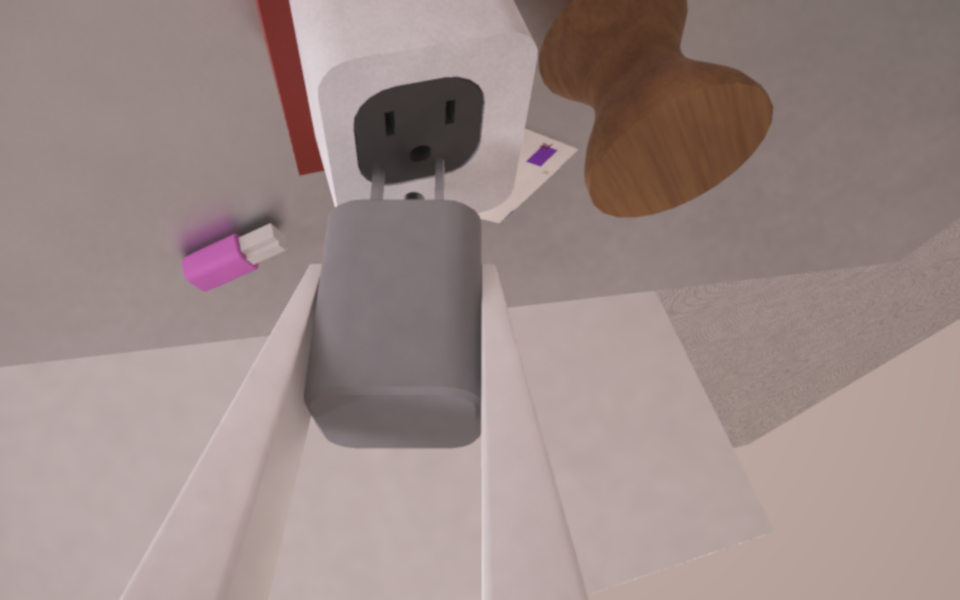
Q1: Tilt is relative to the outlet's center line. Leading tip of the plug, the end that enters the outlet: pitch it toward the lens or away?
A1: Toward the lens
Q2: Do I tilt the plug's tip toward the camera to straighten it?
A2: Yes.
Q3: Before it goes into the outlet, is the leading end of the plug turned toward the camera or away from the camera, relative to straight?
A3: away
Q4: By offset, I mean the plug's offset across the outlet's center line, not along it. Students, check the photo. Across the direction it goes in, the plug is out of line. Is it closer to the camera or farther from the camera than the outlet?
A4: Farther
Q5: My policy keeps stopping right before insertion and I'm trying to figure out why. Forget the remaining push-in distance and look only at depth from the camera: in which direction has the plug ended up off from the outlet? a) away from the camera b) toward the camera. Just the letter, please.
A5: a
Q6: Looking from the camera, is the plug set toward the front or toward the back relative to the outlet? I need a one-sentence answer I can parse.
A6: It is set toward the back.
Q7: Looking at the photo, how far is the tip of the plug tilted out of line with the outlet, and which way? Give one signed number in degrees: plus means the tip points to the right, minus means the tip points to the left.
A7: 17°
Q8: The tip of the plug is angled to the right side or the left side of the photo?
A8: It is angled to the right side.
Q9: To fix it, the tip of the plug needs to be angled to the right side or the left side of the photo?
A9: It needs to be angled to the left side.
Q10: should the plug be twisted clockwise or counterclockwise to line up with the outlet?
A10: clockwise
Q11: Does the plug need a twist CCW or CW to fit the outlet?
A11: It needs a 4° twist CW.
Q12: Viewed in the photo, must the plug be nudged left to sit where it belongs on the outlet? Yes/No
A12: No
